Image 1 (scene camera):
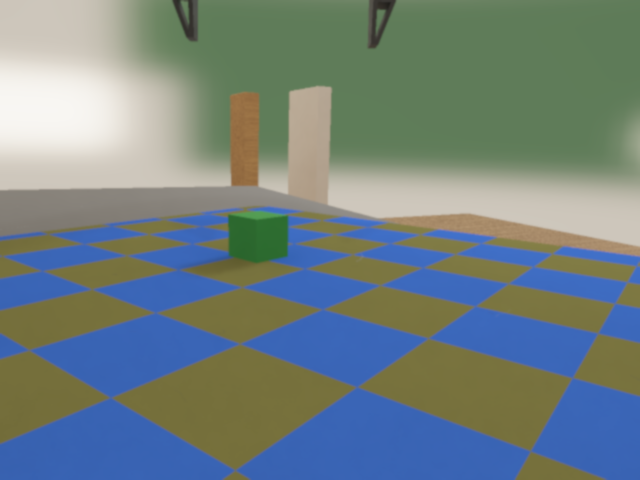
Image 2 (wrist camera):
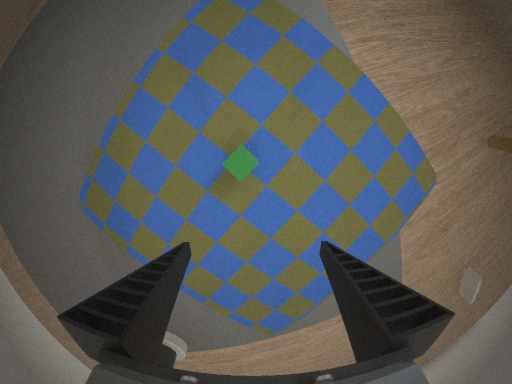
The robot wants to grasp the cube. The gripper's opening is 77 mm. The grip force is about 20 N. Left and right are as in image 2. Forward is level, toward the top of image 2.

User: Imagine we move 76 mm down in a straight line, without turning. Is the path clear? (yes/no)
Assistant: yes
